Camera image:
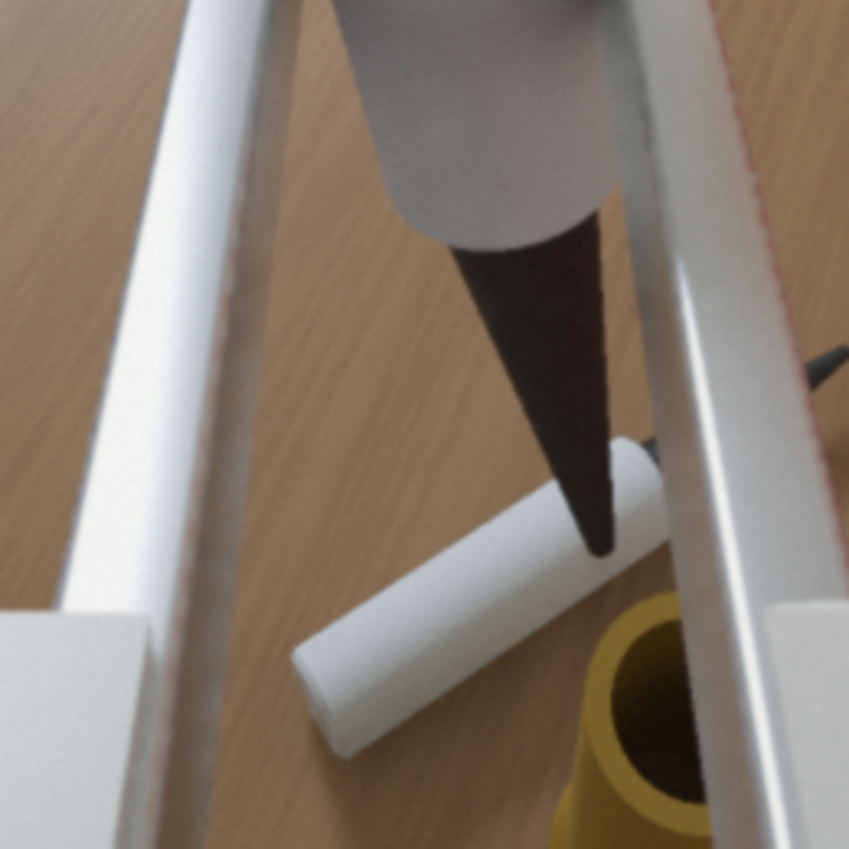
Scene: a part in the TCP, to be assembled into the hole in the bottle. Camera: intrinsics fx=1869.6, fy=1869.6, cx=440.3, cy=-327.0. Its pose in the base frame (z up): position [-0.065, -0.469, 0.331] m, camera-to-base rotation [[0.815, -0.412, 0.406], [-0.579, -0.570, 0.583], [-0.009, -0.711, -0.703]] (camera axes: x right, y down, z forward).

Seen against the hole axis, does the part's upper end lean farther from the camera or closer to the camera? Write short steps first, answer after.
Tip at (601,544)
30 mm back along its center line: (533,267)
If it were straight, that would be at (625,363)
The difference has a component of 78.7 px farther from the camera
At about 14.36 px/mm, that's 78.7 / 14.36 = 5.5 mm
Its upper end leans asin(5.5 / 30) = 11° that way, so its tip points closer to the camera
So: farther

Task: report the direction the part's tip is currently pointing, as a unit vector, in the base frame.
[0.01, -0.31, -0.95]

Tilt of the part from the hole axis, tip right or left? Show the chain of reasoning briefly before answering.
Tip at (601,544)
30 mm back along its center line: (533,267)
If it were straight, that would be at (625,363)
The difference has a component of 114.5 px left
At about 15.44 px/mm, that's 114.5 / 15.44 = 7.4 mm
Its upper end leans asin(7.4 / 30) = 14° that way, so its tip points right
So: right

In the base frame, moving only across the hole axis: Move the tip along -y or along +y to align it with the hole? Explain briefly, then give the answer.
Move right ≈ 9.9 mm, along [0.62, -0.79, 0.00]
Move farther from the camera ≈ 1.1 mm, along [0.79, 0.62, 0.00]
y: 9.9 × -0.79 + 1.1 × 0.62 = -7.1 mm
So: -y

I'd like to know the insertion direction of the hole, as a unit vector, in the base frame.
[0.00, 0.00, -1.00]

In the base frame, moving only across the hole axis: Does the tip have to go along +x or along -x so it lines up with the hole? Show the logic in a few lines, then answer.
Move right ≈ 9.9 mm, along [0.62, -0.79, 0.00]
Move farther from the camera ≈ 1.1 mm, along [0.79, 0.62, 0.00]
x: 9.9 × 0.62 + 1.1 × 0.79 = 7.0 mm
So: +x

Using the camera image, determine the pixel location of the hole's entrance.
(696,708)

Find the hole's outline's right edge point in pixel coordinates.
(780,734)

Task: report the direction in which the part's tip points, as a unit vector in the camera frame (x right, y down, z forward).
[0.19, 0.85, 0.49]

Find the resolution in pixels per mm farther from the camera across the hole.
12.4

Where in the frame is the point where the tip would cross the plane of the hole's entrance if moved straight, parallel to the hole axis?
(581,686)
